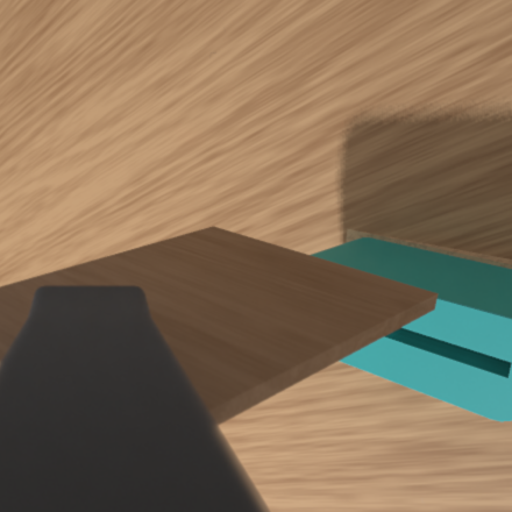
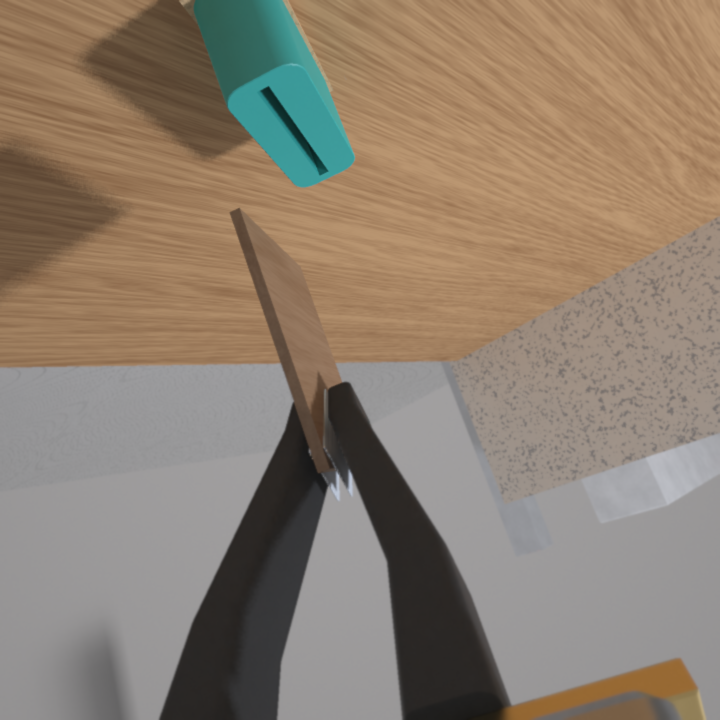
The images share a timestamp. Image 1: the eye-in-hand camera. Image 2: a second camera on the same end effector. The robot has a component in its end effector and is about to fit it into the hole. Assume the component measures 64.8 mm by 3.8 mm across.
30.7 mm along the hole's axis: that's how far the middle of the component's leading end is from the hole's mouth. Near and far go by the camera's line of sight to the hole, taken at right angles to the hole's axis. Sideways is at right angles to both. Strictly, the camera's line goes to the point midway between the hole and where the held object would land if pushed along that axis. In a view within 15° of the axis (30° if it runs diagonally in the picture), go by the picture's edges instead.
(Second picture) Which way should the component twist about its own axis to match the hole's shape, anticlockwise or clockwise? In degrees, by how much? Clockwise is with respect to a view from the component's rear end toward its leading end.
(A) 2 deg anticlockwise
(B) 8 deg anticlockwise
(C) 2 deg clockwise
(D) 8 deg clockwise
A

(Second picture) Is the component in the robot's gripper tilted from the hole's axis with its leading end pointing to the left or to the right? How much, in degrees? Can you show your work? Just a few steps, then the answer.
Leading end at (269, 242)
50 mm back along its center line: (311, 362)
If it were straight, that would be at (311, 362)
The difference has a component of 0.7 px to the right
At about 2.73 px/mm, that's 0.7 / 2.73 = 0.3 mm
Its rear end leans asin(0.3 / 50) = 0° that way
Answer: 0 deg

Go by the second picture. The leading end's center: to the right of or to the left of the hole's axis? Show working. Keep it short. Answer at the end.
Leading end at (269, 242), hole at (297, 137)
Gap along the axis ≈ 30.7 mm
Pushed straight in, it lands at (245, 173)
Its miss has a component of 61.4 px to the left
Scale that way ≈ 2.6 px/mm
Offset = 61.4 / 2.6 = 23.6 mm
Answer: left

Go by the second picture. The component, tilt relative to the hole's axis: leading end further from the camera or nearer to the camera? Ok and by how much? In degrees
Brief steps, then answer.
If it were straight, the component would be seen about 65° from end-on
It's seen about 64° from end-on
Its rear end leans 65 - 64 = 1° nearer to the camera, so its leading end points further from the camera
Answer: further, 1 deg

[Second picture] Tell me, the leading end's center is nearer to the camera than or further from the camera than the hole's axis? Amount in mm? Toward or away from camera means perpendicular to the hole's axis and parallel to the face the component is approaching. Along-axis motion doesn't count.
further, 11.8 mm

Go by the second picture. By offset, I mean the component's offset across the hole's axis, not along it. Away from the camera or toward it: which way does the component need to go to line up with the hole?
toward
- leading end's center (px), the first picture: (310, 262)
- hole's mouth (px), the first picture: (387, 330)
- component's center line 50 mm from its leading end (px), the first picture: (169, 314)
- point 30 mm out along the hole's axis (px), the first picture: (324, 361)
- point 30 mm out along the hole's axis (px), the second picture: (323, 206)
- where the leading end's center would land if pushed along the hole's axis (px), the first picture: (377, 239)
